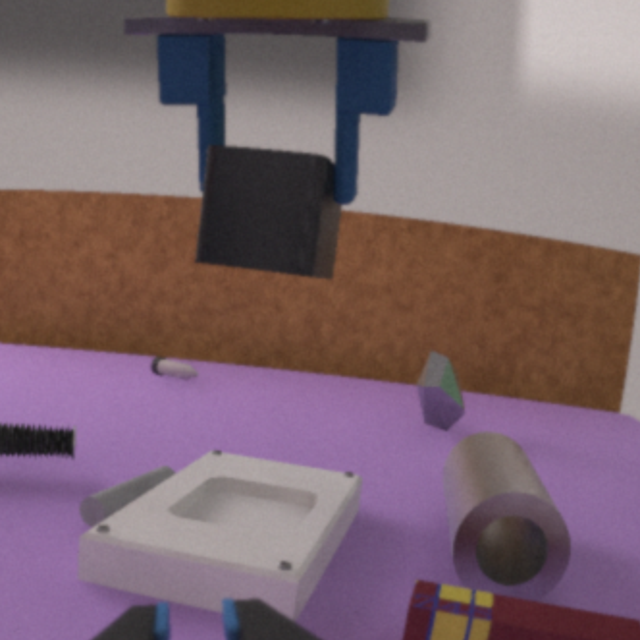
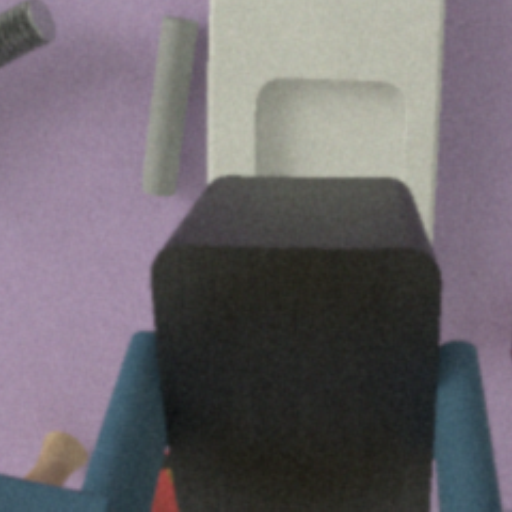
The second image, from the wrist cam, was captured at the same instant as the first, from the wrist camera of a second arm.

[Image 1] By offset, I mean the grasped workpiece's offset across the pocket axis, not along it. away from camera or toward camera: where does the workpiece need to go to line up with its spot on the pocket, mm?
away from camera, 3.4 mm

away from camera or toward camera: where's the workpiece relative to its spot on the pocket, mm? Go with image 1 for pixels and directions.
toward camera, 3.4 mm

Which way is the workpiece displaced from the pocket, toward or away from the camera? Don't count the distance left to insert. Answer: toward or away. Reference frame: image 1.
toward

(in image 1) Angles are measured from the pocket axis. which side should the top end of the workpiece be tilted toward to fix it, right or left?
left
